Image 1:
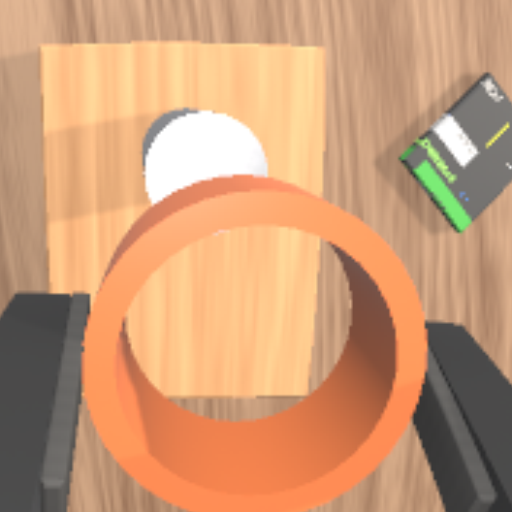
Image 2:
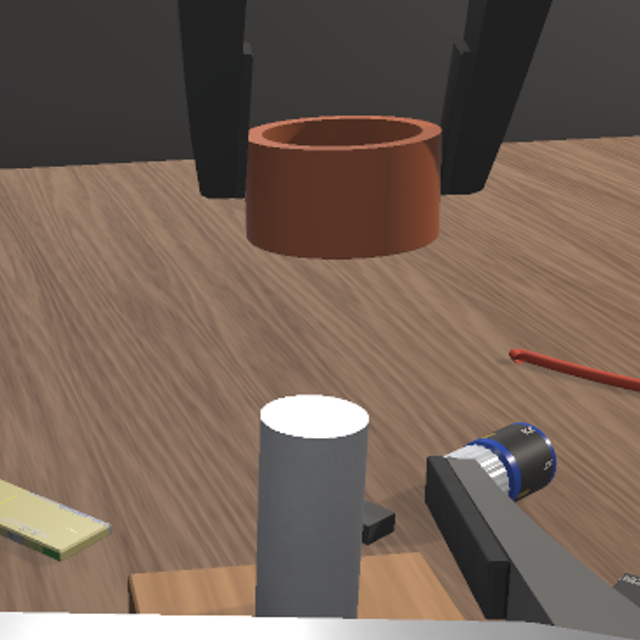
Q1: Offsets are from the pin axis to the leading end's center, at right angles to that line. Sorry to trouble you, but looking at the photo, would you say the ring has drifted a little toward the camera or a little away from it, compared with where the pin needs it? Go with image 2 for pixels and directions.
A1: toward
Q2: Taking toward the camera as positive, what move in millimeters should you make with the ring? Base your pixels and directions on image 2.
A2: -13.2 mm
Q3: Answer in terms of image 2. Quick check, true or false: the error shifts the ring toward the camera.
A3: True
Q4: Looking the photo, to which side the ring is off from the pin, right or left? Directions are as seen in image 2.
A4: Right
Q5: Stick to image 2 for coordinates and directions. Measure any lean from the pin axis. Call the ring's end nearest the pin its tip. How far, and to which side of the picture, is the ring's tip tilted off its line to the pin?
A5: 3° to the right
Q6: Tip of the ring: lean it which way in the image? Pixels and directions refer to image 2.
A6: Left
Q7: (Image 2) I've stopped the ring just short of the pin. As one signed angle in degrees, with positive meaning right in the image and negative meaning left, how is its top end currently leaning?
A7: -3°
